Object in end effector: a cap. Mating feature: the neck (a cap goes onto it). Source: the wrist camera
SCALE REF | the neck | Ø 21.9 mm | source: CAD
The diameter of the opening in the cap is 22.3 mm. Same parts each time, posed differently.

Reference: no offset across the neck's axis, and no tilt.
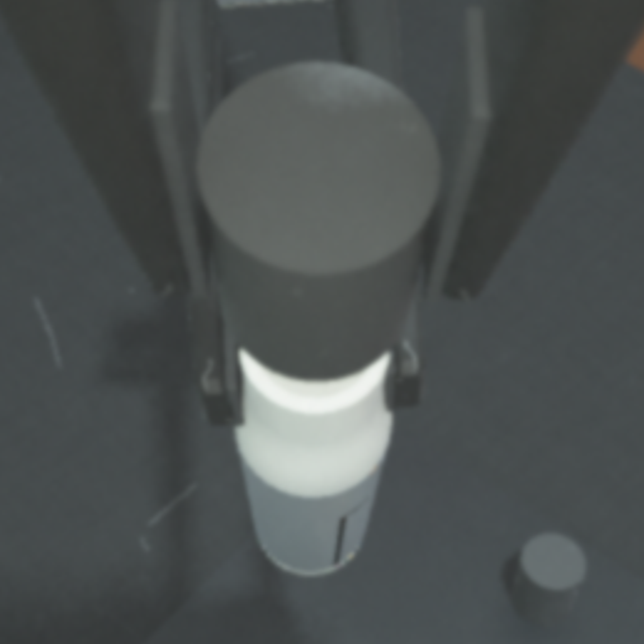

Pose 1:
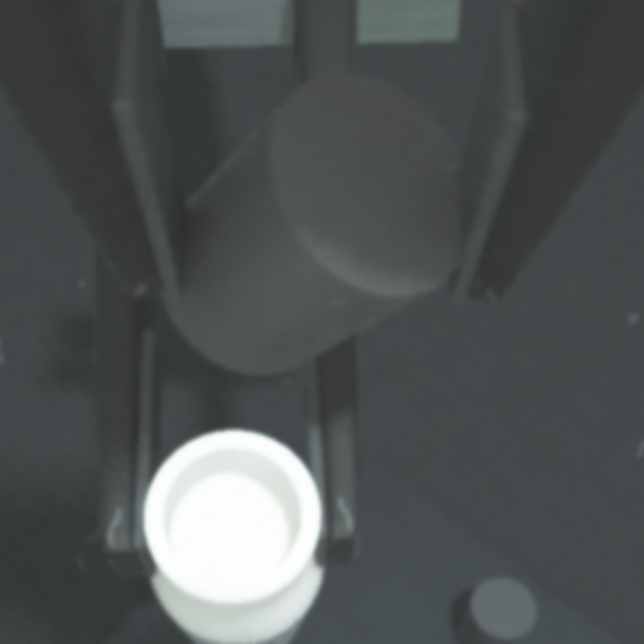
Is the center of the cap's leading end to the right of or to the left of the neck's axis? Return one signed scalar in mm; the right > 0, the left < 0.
3.3
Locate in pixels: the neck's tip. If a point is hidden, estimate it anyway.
[233, 514]
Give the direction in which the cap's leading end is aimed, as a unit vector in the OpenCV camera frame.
[-0.52, 0.23, 0.82]

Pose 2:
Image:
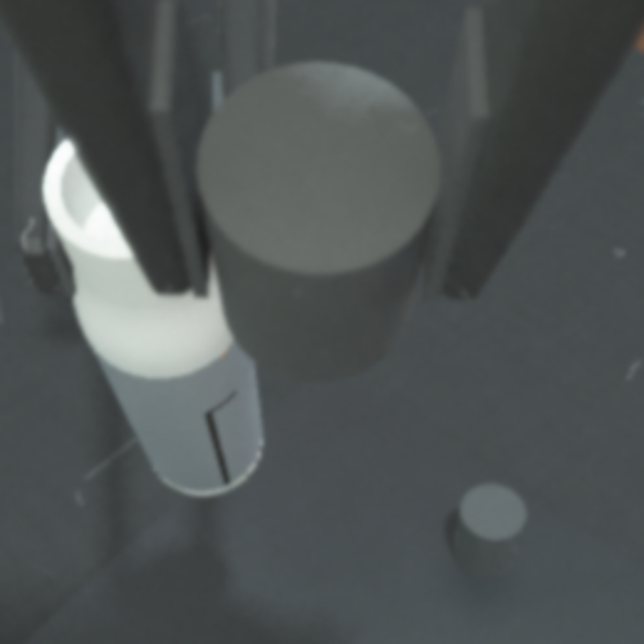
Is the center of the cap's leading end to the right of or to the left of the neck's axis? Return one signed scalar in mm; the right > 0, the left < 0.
22.4
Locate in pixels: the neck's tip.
[126, 183]
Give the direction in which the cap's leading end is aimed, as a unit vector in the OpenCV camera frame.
[-0.05, 0.32, 0.94]

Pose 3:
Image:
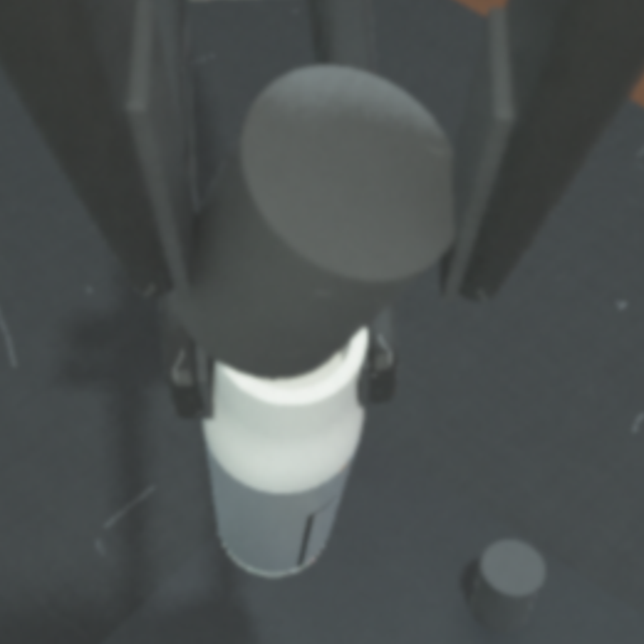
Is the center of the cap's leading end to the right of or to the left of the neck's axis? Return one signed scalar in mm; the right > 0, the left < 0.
-3.7
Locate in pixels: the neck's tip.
[290, 330]
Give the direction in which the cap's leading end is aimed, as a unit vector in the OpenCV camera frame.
[-0.39, 0.30, 0.87]

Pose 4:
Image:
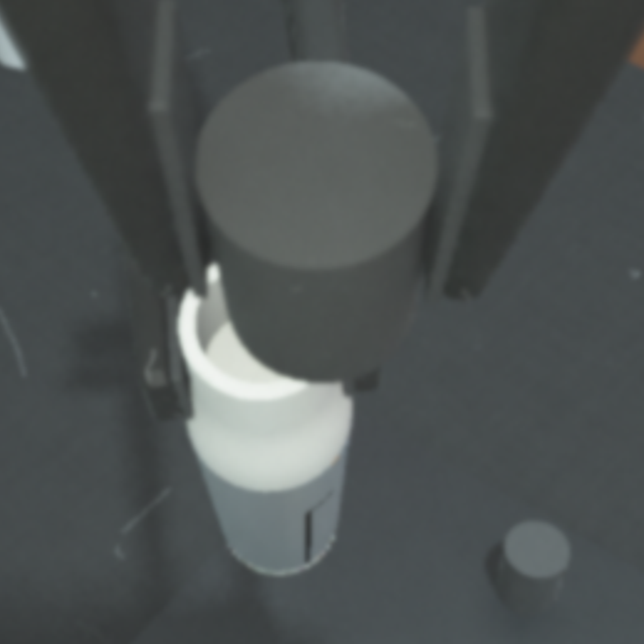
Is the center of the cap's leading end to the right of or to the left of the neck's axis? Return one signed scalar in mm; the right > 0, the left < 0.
8.2
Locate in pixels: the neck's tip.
[260, 321]
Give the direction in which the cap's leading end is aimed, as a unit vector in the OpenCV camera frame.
[-0.02, 0.34, 0.94]

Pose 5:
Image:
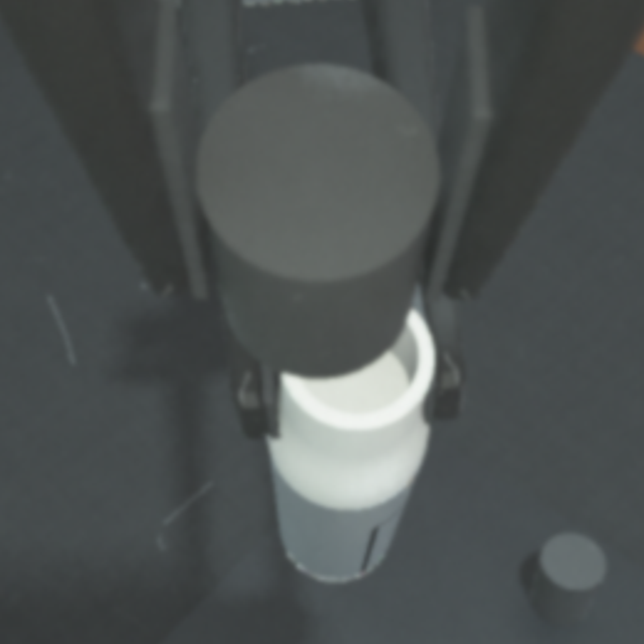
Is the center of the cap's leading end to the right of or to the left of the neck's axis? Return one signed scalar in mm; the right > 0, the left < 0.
-5.8
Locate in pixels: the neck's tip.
[356, 354]
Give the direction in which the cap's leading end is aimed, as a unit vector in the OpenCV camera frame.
[-0.04, 0.29, 0.96]

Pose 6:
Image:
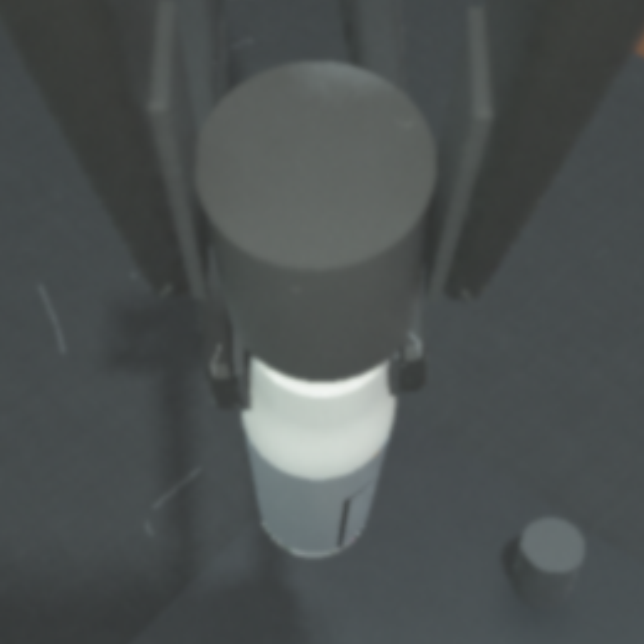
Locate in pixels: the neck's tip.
[321, 325]
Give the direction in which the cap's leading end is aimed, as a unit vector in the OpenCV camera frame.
[-0.01, 0.34, 0.94]

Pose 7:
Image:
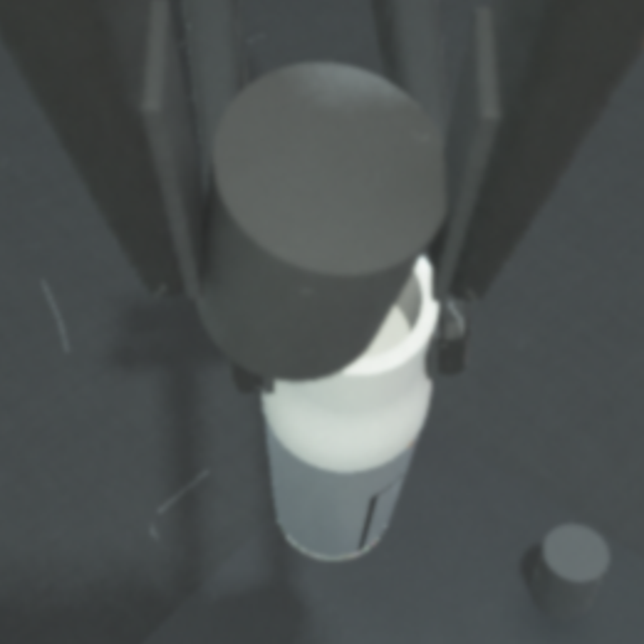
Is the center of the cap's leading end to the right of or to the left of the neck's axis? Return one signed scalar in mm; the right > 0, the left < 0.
-8.5
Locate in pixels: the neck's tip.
[356, 296]
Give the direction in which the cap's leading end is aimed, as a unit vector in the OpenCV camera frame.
[-0.20, 0.32, 0.92]
